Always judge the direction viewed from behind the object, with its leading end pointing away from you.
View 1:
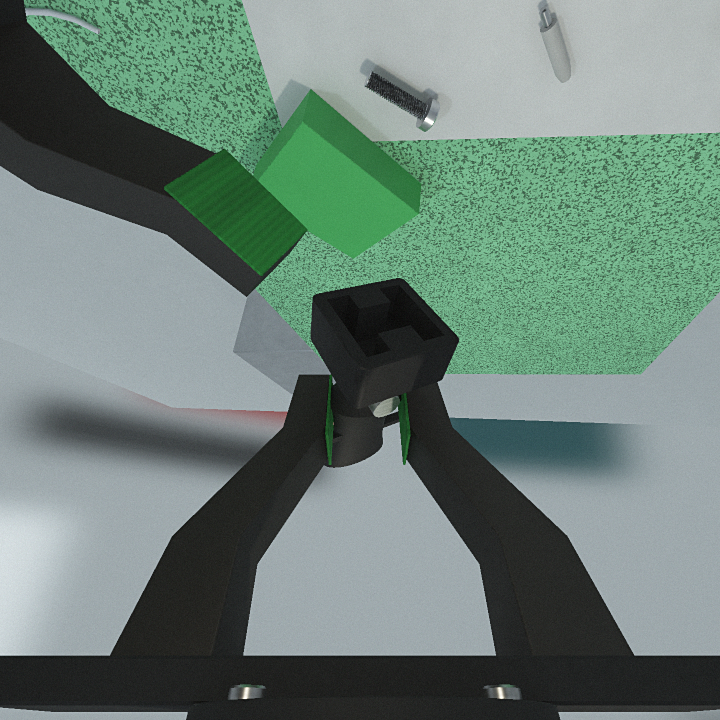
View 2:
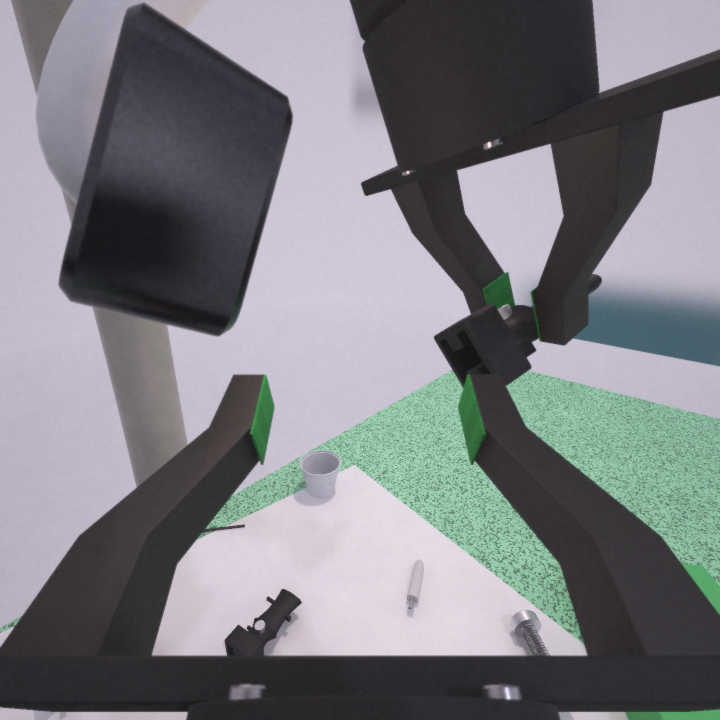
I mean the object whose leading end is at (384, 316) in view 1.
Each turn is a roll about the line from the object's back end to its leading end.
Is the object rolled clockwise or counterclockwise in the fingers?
clockwise

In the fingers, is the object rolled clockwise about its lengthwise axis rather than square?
yes
